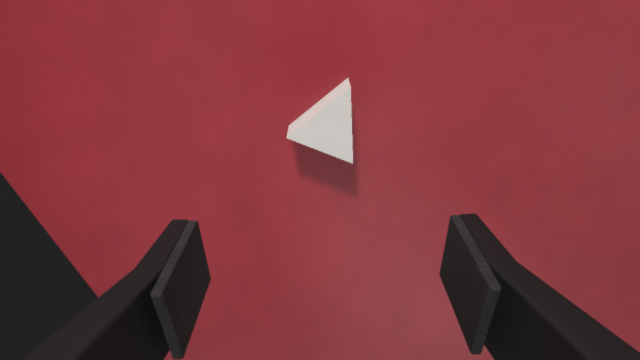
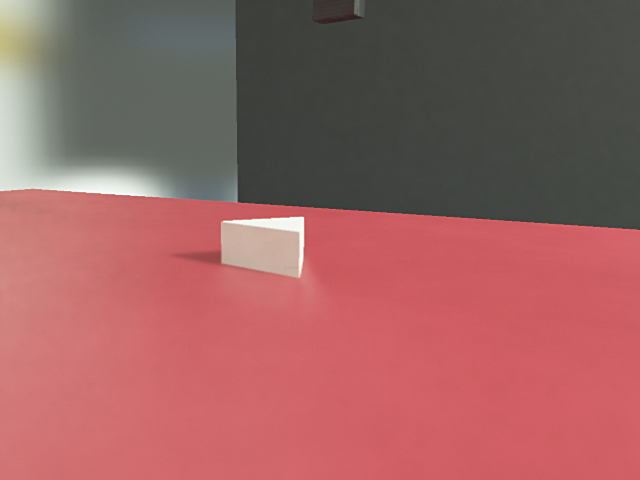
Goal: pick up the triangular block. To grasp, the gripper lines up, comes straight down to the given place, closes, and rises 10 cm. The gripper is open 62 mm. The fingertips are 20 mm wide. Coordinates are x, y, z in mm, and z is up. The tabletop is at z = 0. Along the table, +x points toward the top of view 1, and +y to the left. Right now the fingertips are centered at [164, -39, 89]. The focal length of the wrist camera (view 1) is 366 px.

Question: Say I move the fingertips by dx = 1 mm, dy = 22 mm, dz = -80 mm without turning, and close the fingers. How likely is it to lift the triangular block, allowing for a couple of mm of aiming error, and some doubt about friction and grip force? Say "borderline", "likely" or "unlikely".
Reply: unlikely

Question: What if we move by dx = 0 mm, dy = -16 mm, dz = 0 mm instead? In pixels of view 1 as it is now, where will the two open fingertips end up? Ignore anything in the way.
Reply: [267, 250] and [506, 245]

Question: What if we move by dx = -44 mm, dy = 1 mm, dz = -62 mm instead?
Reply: [252, 235] and [385, 233]

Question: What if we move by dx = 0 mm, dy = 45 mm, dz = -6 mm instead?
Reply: [48, 235] and [273, 231]

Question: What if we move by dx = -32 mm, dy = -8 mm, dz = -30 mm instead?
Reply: [260, 263] and [426, 260]
